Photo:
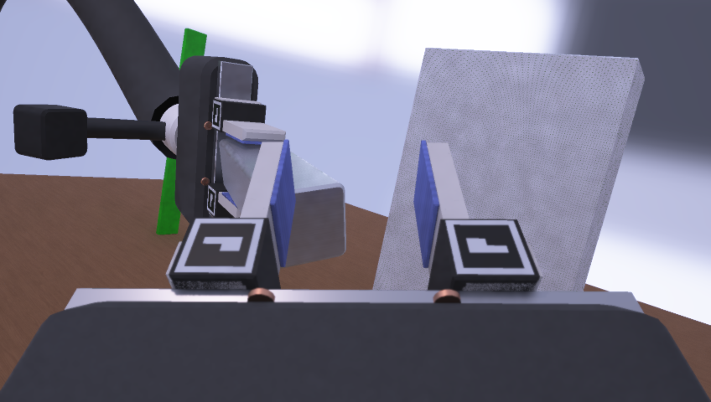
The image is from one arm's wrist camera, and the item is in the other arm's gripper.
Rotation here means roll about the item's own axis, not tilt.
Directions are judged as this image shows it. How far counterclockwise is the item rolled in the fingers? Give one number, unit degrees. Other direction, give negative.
10

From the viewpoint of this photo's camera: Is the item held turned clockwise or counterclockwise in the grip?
counterclockwise
